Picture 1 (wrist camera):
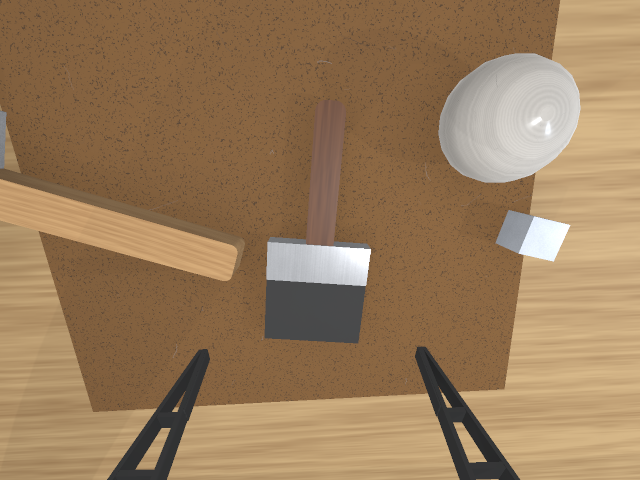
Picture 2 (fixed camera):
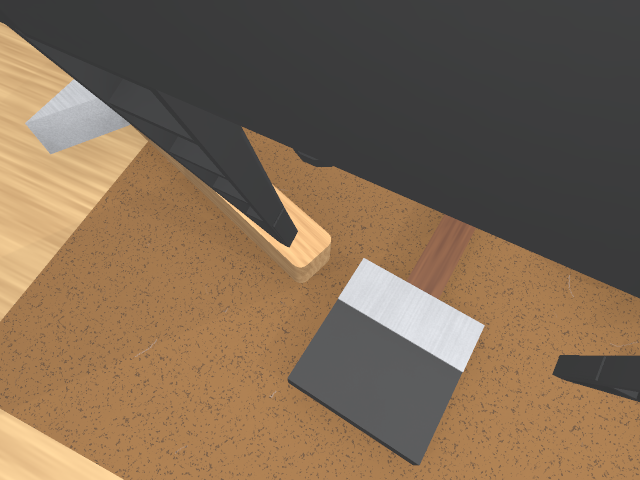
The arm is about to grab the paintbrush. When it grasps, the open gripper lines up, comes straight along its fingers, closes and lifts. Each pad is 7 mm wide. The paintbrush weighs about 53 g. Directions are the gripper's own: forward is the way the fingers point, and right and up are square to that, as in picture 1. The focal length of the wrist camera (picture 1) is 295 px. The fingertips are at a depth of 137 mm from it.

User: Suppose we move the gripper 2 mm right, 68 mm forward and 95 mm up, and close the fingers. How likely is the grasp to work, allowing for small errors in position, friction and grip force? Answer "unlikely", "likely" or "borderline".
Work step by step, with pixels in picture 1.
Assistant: Open fingertips: (220, 112) and (411, 114)
Their height above the table: 36 mm
Way in: clear.
Between the pads: nothing. They close 24 mm short of it.
Answer: unlikely

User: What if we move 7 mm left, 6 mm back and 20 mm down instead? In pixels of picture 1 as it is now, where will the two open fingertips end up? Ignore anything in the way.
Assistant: (198, 393) and (399, 390)

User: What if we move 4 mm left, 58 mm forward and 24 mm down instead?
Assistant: (236, 306) and (378, 305)
